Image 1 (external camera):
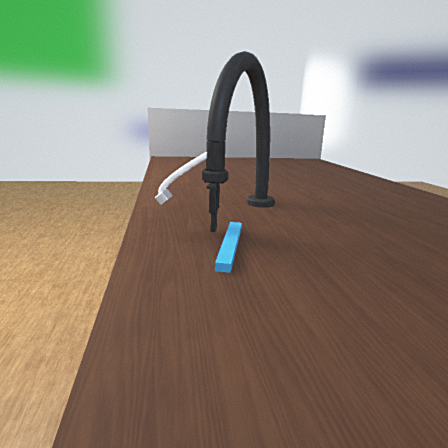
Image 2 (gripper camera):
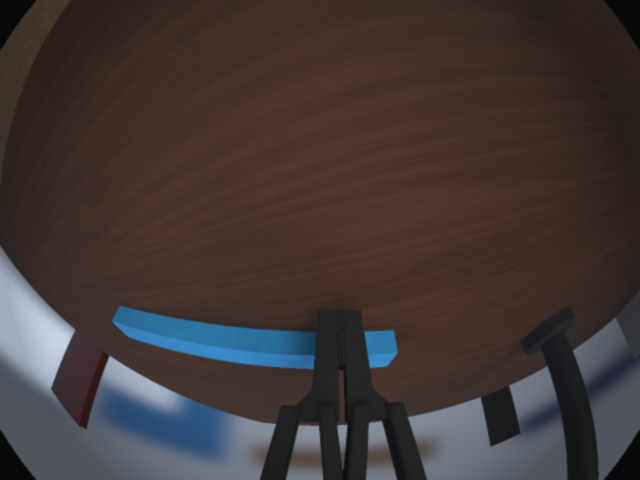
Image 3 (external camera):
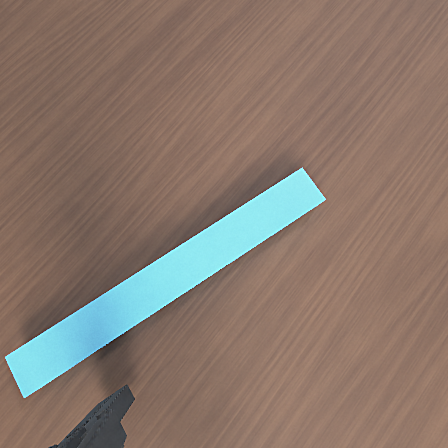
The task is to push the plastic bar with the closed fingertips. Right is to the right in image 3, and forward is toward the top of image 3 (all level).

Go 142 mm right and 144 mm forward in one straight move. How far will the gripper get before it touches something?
About 138 mm
